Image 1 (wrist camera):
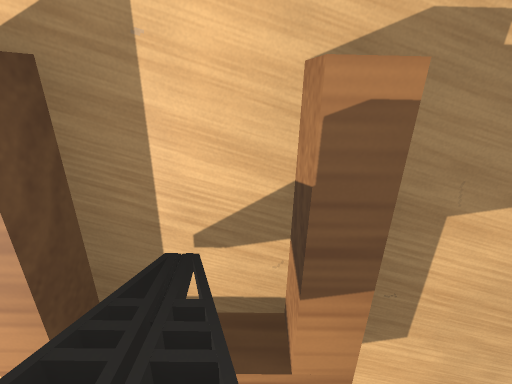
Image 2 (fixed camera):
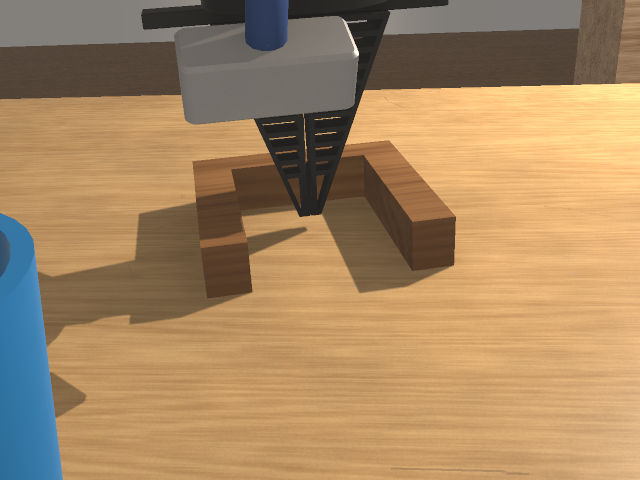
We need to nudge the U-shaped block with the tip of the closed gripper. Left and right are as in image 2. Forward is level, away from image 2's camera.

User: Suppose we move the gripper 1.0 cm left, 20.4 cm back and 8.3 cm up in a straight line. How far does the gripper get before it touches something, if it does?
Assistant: All the way
